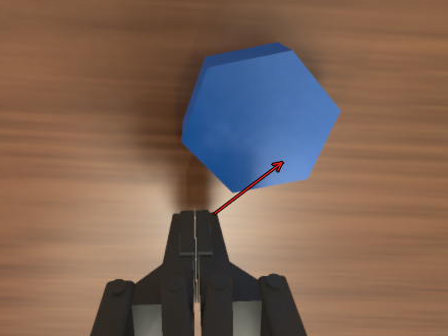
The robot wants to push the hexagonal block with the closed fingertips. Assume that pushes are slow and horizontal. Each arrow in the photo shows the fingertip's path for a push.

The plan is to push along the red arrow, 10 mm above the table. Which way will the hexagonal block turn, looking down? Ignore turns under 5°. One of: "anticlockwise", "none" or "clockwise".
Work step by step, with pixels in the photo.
The push goes from (214, 213) to (281, 162).
In the photo, it goes mostly right.
The center of mass is at (255, 116).
The push's line passes below the center of mass.
Pushing right, below the center of mass, turns it counterclockwise.
Answer: anticlockwise
